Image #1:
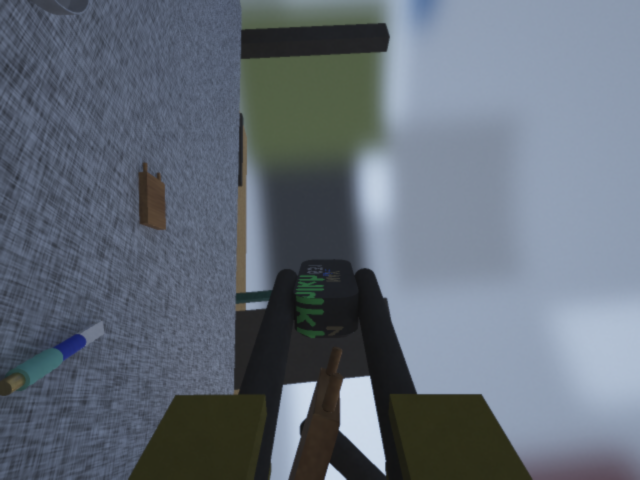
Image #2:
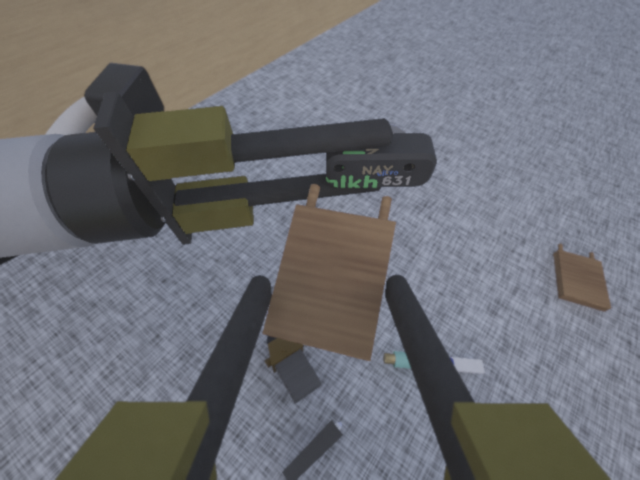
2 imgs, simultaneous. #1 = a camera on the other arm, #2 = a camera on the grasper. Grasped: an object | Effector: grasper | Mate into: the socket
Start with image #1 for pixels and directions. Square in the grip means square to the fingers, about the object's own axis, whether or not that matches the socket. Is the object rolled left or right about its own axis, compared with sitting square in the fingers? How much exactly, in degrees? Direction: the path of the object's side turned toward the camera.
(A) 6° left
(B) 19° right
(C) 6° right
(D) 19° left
A
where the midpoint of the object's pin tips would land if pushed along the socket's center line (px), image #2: [349, 168]
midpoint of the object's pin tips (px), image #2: [350, 191]
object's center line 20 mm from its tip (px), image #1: [324, 407]
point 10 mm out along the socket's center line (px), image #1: [336, 334]

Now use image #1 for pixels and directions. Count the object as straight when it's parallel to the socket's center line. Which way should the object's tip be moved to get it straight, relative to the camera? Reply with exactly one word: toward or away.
toward

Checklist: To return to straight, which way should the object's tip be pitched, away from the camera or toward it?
The tip should be pitched 14° toward the camera.

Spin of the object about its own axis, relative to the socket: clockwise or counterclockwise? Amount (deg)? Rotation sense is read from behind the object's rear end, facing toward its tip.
4° counterclockwise

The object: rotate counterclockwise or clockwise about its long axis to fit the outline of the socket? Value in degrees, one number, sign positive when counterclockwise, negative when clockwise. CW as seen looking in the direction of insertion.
-4

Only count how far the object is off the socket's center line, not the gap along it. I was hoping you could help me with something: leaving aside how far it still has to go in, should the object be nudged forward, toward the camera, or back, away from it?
back

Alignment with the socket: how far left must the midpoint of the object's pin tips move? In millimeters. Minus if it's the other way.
0.5

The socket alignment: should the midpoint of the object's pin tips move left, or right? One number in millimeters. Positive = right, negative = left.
-0.5
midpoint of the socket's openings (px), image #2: [373, 168]
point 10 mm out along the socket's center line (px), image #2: [375, 183]
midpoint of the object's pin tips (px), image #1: [337, 359]
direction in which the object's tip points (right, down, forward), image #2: [0.22, -0.95, 0.22]
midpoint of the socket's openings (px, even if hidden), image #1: [336, 313]
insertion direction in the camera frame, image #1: [-0.01, -0.98, -0.19]
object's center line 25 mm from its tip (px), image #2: [339, 240]
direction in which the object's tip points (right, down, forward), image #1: [0.28, -0.96, 0.04]
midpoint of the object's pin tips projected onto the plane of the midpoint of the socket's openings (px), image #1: [337, 326]

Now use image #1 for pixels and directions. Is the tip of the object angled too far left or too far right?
Too far right

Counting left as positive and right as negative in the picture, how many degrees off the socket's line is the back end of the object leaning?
17°

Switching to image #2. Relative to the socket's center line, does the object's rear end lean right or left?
left

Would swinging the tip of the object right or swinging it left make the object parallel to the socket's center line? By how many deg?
15° left
